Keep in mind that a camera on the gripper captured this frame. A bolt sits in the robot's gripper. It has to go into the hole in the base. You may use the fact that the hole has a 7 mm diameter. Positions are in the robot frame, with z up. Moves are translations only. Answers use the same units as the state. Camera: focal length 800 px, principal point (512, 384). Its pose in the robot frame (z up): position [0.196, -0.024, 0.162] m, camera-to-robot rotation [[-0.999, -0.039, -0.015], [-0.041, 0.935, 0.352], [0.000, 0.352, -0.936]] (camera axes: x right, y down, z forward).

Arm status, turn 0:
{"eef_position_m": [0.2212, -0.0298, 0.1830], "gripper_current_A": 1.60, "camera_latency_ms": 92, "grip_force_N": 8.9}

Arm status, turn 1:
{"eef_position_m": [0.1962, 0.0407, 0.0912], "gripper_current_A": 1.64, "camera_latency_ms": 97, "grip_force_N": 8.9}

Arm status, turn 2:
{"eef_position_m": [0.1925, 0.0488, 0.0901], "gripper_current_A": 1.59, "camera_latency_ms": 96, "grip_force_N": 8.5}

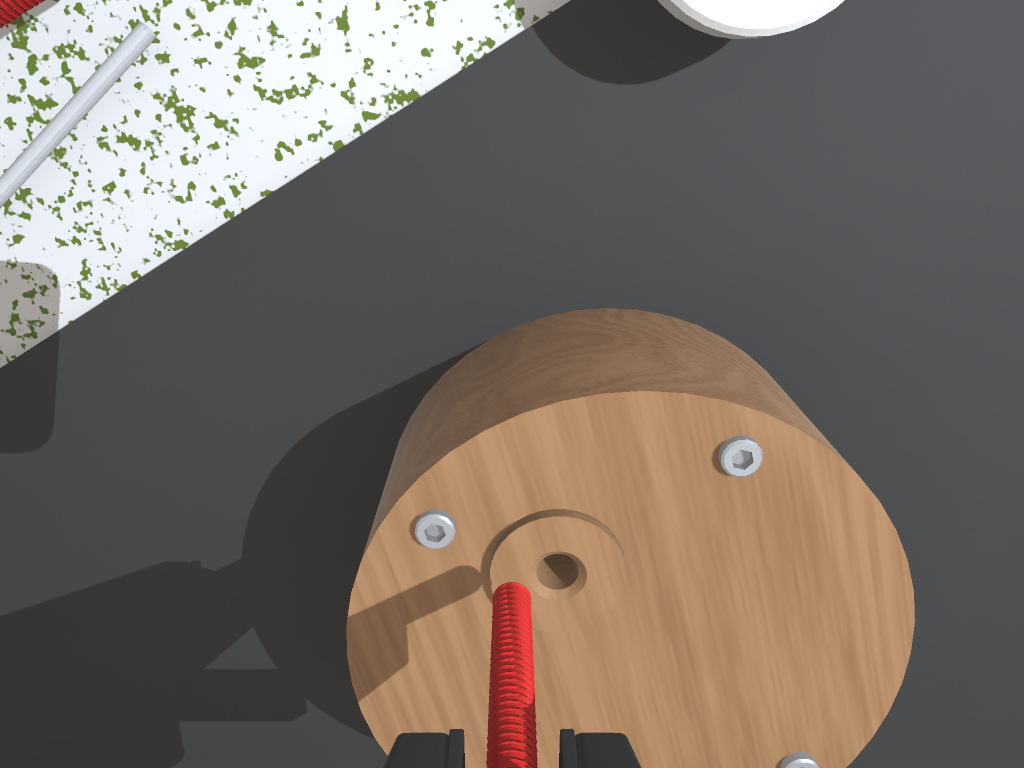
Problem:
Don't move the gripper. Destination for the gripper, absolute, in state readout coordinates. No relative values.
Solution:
[0.1925, 0.0488, 0.0901]
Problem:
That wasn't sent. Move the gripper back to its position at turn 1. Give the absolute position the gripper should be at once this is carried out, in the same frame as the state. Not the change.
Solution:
[0.1962, 0.0407, 0.0912]
